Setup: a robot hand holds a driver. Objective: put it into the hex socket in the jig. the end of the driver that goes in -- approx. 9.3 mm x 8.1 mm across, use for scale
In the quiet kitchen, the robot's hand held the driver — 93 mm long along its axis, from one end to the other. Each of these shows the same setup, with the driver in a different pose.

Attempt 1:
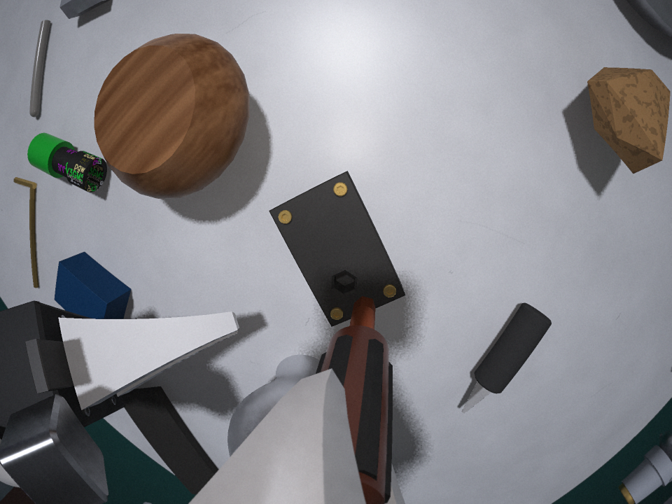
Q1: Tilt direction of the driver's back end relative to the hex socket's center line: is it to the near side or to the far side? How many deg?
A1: far side, 3°
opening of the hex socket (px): (344, 283)

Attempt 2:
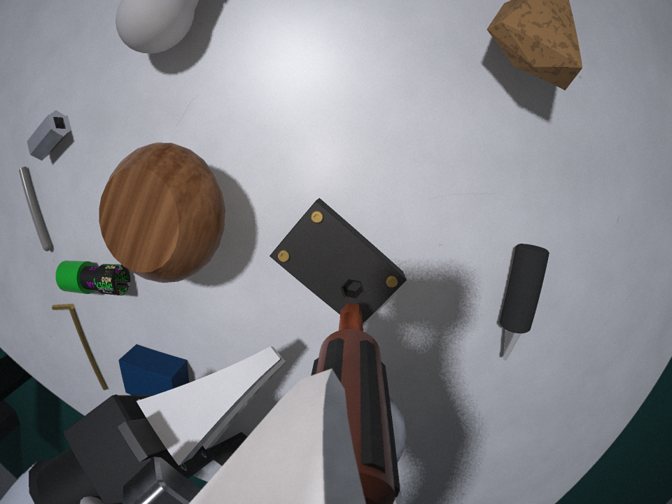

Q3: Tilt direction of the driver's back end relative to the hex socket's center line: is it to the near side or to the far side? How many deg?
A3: 0°
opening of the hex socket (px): (352, 290)

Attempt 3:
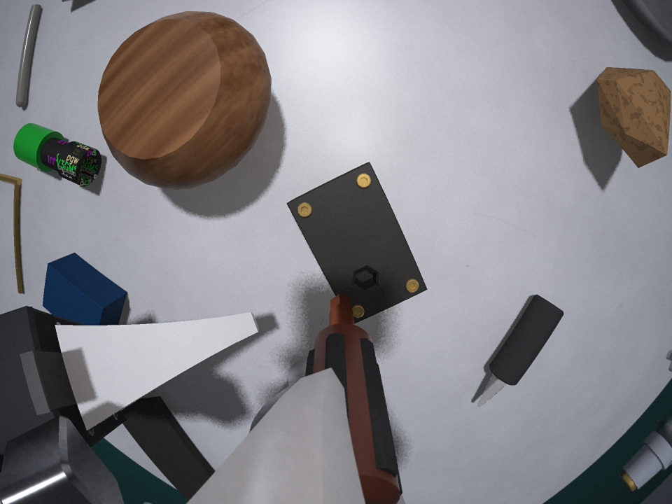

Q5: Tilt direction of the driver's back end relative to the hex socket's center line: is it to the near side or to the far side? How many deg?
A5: far side, 3°
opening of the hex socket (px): (365, 279)

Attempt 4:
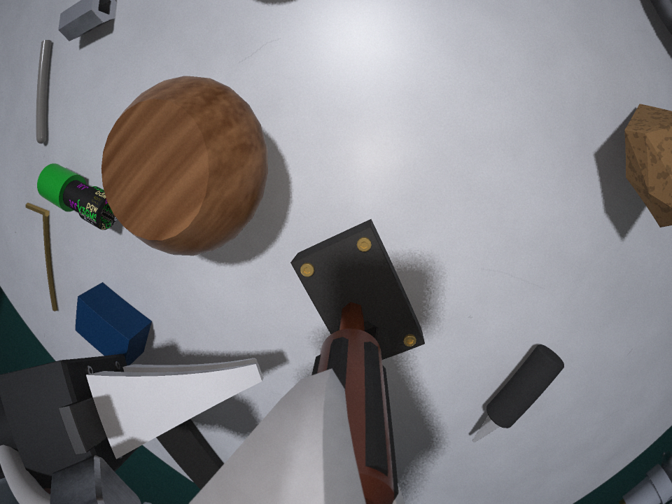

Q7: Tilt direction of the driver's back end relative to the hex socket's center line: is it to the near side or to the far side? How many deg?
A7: near side, 3°
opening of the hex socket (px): (365, 333)
